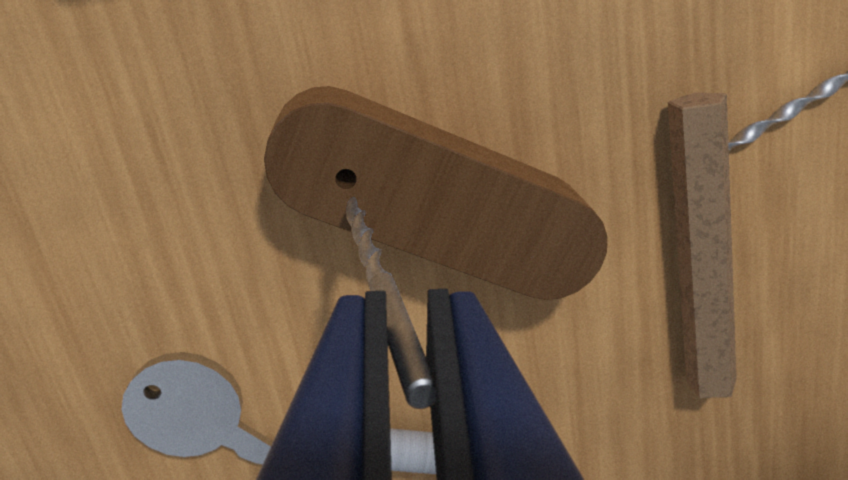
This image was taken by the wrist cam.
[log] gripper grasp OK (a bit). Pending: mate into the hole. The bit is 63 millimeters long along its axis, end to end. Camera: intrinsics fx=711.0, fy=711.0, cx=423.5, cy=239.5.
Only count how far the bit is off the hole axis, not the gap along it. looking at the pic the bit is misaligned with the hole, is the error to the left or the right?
to the right
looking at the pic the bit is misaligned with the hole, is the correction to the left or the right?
to the left
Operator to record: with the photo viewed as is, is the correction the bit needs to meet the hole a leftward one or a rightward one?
Leftward
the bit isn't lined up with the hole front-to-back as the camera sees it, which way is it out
back, away from the camera
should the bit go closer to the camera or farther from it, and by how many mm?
closer to the camera, 3.8 mm
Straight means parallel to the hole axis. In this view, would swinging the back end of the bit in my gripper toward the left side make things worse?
No
